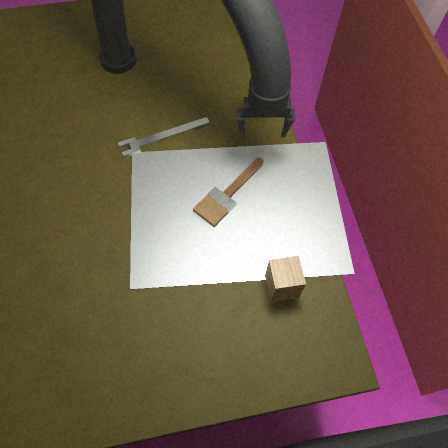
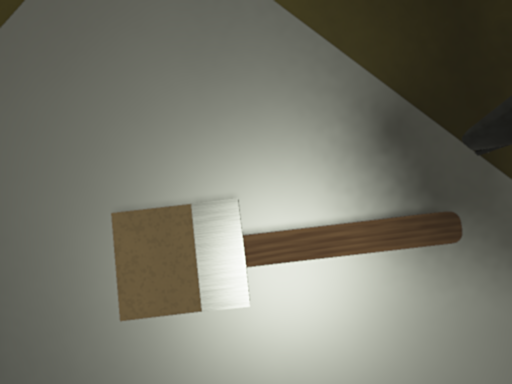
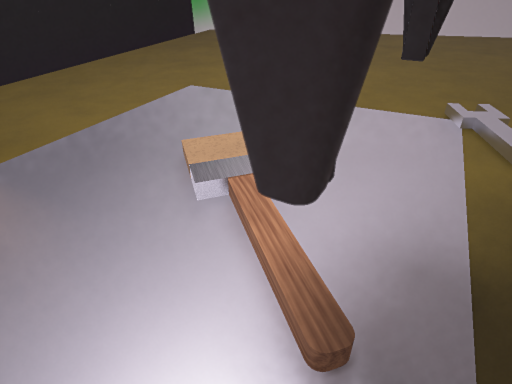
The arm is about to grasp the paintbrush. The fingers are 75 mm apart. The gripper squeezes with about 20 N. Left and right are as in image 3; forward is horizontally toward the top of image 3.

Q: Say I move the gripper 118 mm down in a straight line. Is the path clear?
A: No.
